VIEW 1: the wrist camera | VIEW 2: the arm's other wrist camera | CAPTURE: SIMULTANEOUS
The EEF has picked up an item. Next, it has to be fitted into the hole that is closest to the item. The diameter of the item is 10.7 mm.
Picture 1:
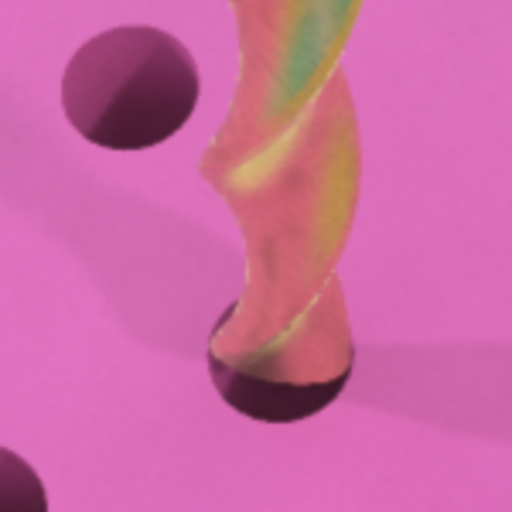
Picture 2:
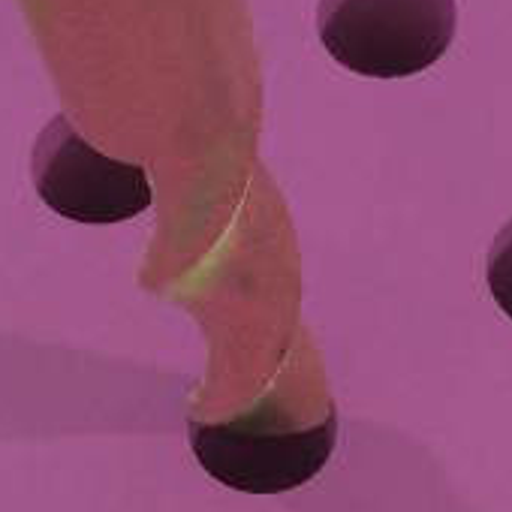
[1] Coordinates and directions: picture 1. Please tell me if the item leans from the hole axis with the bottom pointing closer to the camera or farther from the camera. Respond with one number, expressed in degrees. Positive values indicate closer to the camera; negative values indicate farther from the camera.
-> 4

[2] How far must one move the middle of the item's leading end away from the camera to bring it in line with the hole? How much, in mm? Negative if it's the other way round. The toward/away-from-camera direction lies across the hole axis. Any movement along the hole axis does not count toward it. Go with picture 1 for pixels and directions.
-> 0.8

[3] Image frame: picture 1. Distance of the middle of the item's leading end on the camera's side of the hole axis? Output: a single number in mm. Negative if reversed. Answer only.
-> 0.8

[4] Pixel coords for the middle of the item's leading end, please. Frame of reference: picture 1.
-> [280, 353]

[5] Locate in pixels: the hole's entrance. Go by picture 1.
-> [280, 353]

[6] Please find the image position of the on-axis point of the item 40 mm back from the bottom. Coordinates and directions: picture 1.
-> [279, 68]

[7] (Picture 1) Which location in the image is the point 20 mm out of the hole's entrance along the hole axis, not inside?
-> [254, 254]

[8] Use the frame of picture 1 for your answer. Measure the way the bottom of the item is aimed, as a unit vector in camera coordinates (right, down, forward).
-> [-0.02, 0.43, 0.90]

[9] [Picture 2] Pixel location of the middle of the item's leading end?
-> [259, 404]

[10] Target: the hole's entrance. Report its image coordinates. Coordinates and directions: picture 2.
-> [262, 424]

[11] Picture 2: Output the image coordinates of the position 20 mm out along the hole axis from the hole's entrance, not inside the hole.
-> [259, 308]

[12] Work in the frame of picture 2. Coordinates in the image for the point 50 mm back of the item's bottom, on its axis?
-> [172, 119]

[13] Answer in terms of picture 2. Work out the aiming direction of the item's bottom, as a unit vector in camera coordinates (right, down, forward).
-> [0.15, 0.25, 0.96]

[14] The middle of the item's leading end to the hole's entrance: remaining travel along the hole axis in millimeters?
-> 2.0 mm

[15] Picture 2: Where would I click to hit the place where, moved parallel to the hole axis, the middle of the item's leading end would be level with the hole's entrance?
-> [260, 415]

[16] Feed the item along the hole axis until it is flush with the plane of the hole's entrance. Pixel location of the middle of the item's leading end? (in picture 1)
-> [282, 362]
